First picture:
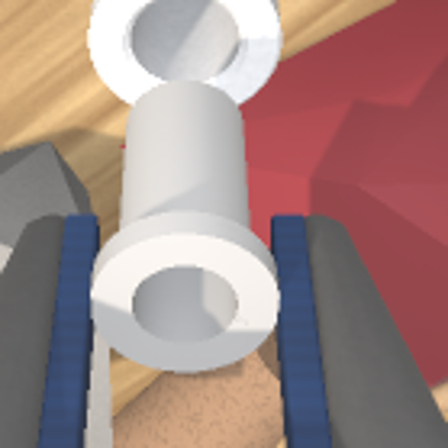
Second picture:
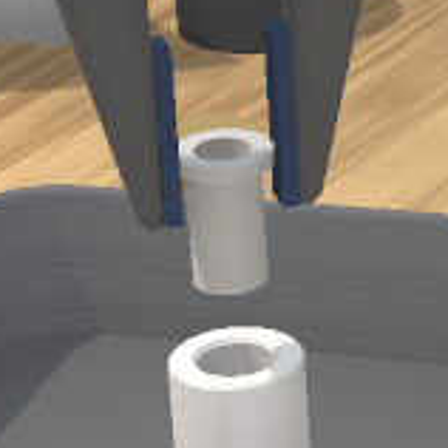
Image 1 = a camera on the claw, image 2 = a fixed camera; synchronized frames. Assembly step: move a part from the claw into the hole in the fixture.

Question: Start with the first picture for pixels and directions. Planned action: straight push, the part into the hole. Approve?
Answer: Yes. It's lined up and straight, so guide it straight in.
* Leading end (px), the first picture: (184, 126)
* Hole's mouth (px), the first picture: (185, 44)
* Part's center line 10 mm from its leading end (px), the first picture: (184, 219)
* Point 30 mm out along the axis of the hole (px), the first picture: (184, 323)
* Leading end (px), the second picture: (230, 278)
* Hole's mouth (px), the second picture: (236, 356)
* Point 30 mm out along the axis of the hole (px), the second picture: (221, 138)
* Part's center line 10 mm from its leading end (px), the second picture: (225, 205)
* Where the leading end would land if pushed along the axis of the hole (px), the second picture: (236, 356)
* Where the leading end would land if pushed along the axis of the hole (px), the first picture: (185, 44)
